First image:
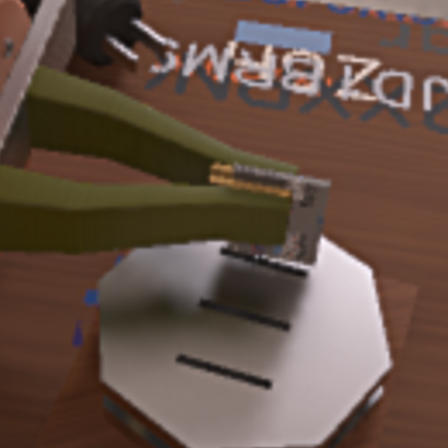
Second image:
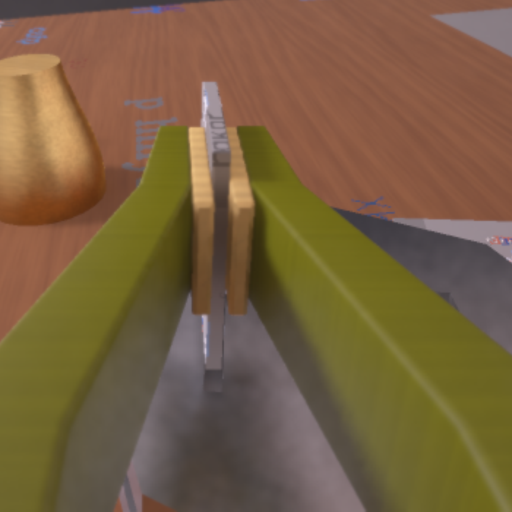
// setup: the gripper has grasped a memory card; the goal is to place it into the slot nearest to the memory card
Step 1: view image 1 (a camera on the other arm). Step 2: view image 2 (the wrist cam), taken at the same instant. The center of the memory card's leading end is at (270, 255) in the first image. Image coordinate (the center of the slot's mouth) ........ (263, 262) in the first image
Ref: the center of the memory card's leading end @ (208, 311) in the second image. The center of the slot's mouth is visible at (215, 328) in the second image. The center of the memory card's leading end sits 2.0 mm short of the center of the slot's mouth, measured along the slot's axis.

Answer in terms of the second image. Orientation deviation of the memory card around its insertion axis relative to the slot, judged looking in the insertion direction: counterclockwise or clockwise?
counterclockwise
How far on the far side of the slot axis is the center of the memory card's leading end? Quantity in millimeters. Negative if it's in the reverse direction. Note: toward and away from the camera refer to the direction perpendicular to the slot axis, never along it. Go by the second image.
1
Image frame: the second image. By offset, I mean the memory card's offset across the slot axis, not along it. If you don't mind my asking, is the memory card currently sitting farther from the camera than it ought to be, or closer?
farther
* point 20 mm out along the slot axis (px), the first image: (270, 214)
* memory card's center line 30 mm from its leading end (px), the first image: (281, 180)
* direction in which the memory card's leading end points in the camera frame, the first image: [-0.03, 0.62, 0.78]
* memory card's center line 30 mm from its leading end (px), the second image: (214, 125)
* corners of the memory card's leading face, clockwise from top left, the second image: (198, 263), (210, 263), (221, 370), (205, 370)
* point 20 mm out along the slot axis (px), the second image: (220, 212)
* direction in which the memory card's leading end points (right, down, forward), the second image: [0.00, 0.91, 0.43]
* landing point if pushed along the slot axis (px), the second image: (208, 321)
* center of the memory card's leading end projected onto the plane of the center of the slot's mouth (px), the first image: (270, 260)
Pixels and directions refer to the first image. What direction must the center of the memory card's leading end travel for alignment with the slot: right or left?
left
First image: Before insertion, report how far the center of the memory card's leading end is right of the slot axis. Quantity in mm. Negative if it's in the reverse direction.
2
